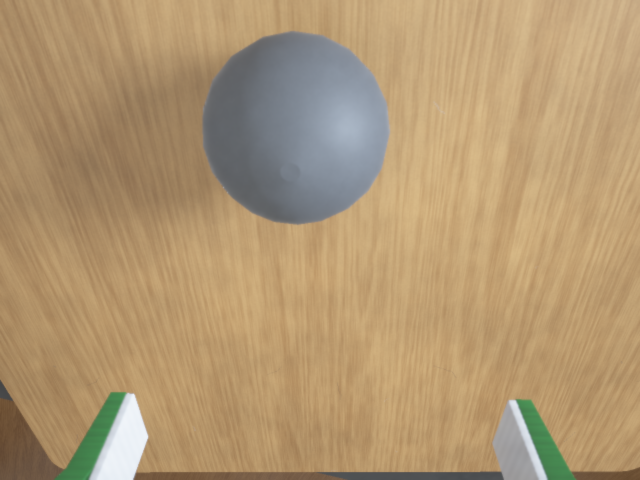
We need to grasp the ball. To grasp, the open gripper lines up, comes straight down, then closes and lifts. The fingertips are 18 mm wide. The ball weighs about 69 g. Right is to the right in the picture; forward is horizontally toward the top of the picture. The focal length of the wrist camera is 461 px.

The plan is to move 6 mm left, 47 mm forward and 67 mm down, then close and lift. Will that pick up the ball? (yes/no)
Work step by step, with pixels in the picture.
Open fingertips: (161, 145) and (448, 149)
Their height above the table: 35 mm
Way in: clear.
The fingers overlap it by 25 mm from their tips.
Width at the pads: 58 mm
Once gripped, the pads press on it about 10° from head-on.
Weight: about 69 g
Center of mass: (296, 132), 4 mm horizontally from the middle of where it's gripped
The pads can hold that.
Answer: yes

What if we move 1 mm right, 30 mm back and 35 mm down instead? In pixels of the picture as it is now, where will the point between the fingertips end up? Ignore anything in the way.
(323, 385)

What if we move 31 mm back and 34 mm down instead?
(321, 388)
